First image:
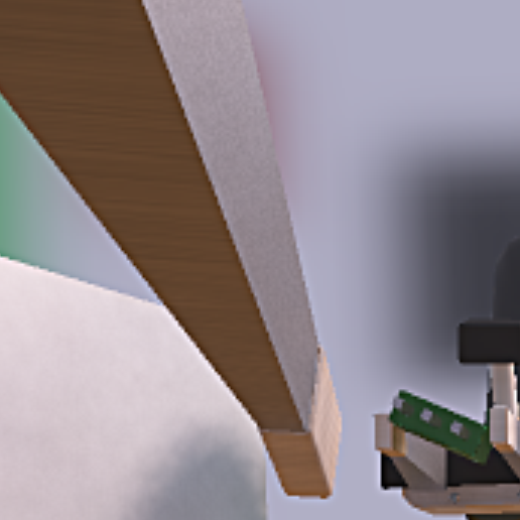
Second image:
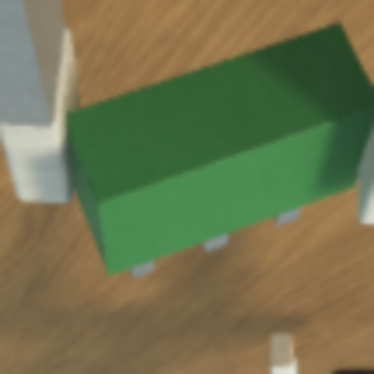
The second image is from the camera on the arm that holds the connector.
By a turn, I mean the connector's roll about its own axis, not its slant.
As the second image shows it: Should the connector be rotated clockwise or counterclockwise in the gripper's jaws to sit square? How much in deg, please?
Clockwise, 25°

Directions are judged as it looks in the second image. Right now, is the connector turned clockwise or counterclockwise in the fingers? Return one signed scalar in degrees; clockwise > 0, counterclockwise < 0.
-25

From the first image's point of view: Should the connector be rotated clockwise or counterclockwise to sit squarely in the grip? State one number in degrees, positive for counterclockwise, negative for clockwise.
25

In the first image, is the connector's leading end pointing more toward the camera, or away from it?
Toward

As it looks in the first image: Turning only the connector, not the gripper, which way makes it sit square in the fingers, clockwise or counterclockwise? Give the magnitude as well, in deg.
Counterclockwise, 25°
